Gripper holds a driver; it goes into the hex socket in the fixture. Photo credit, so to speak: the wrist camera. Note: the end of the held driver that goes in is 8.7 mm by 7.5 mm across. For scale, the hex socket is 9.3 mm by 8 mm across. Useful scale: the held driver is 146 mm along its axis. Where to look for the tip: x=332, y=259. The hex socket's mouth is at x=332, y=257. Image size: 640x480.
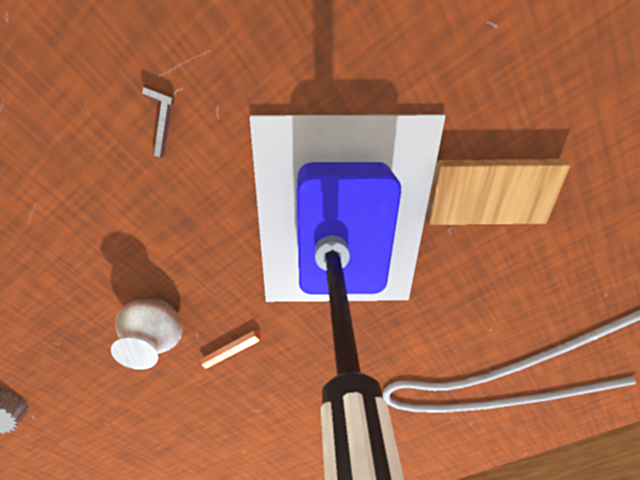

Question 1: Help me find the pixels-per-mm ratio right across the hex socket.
1.9
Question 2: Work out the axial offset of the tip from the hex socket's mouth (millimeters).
6
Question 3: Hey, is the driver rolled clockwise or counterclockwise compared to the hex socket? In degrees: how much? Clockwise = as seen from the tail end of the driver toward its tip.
0°
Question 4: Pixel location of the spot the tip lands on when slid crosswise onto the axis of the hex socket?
x=333, y=263
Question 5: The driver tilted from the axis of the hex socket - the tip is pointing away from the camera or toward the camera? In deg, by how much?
6° toward
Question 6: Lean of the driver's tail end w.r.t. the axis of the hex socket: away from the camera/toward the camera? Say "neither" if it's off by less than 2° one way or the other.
away
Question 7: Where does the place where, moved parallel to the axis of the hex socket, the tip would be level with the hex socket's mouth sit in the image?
x=332, y=253
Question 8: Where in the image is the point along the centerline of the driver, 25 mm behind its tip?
x=337, y=292
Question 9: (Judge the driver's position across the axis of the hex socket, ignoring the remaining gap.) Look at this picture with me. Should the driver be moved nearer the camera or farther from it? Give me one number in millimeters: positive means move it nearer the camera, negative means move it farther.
-3 mm
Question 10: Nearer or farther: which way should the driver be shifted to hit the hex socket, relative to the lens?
Farther
